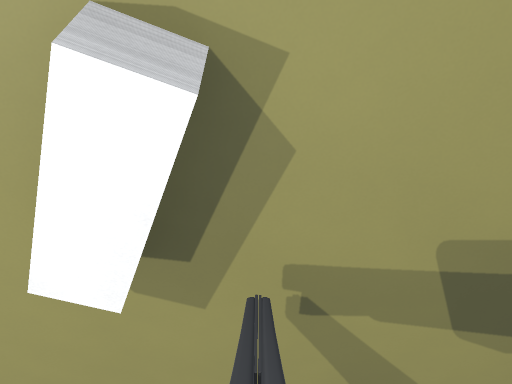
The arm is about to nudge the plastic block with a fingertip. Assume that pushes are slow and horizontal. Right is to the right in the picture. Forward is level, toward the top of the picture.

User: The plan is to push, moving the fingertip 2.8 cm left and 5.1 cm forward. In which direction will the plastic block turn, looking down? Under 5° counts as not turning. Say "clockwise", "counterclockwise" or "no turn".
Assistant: counterclockwise
